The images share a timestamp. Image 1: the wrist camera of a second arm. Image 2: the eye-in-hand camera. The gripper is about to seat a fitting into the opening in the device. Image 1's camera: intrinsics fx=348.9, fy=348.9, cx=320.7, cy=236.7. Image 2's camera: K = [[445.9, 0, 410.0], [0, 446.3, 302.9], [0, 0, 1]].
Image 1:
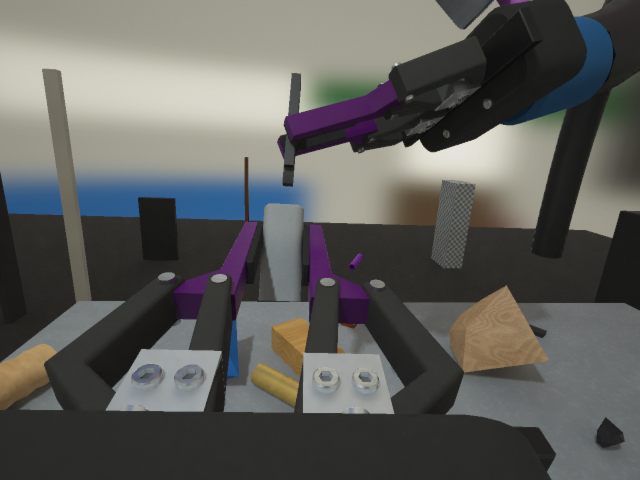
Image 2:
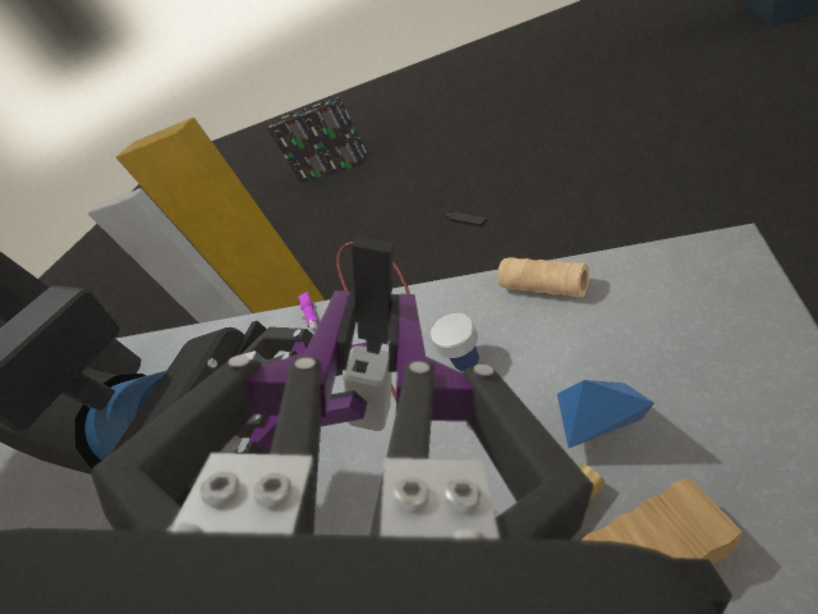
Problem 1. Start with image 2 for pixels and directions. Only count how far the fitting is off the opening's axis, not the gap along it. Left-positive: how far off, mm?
-6 mm
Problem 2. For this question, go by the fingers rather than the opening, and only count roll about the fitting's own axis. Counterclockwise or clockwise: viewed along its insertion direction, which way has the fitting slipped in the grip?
It has slipped clockwise in the grip.
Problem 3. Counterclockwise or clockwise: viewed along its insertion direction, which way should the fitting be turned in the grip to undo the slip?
It should be turned counterclockwise in the grip.
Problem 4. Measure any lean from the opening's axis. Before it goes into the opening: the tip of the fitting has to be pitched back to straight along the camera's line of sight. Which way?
Toward the lens
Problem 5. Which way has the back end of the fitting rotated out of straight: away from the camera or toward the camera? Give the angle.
Toward the camera, 1.8°
